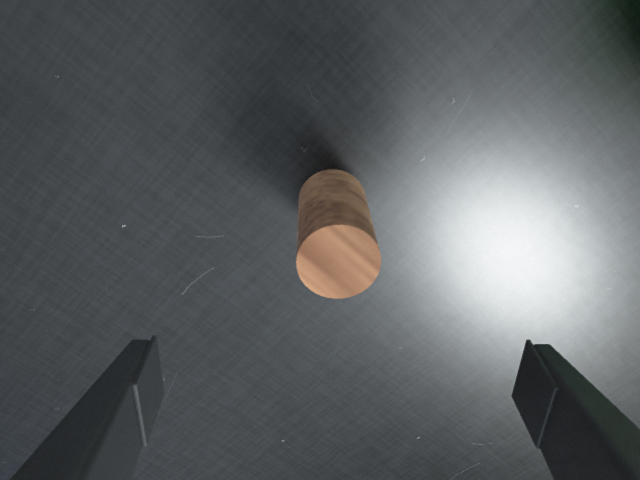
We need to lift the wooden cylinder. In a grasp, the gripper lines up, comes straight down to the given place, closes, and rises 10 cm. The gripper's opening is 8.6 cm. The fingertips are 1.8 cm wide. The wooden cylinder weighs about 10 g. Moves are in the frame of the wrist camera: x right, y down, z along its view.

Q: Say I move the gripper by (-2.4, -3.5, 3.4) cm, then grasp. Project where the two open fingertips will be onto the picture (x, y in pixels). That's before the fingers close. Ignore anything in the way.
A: (116, 222) and (398, 227)

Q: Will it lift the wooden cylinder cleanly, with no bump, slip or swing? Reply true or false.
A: true

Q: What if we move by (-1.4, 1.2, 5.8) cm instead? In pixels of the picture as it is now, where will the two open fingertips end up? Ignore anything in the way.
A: (171, 357) and (416, 360)
